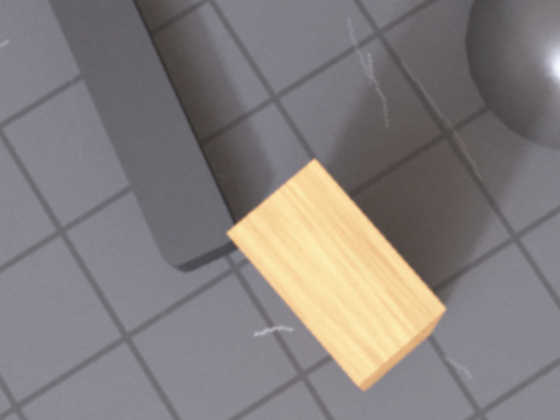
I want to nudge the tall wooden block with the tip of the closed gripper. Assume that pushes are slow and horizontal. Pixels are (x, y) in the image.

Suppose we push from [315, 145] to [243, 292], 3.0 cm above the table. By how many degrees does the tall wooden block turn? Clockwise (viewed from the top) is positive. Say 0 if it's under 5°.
-52
